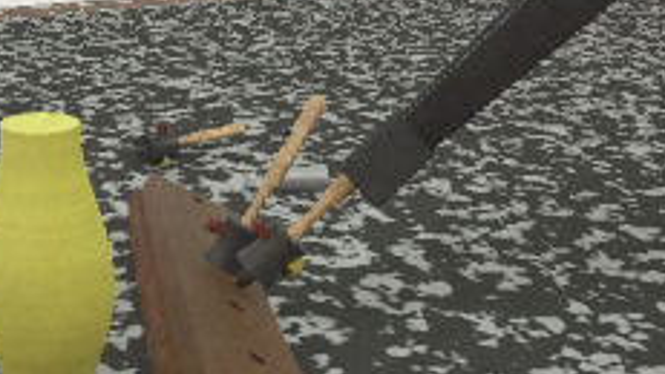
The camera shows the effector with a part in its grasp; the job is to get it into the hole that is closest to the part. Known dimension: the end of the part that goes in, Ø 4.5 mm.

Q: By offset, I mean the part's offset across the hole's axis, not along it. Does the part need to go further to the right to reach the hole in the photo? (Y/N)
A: Y
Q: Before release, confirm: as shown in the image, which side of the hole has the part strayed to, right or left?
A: Left
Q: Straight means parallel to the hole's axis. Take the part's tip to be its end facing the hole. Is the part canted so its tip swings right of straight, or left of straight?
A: Left
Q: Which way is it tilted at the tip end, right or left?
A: left
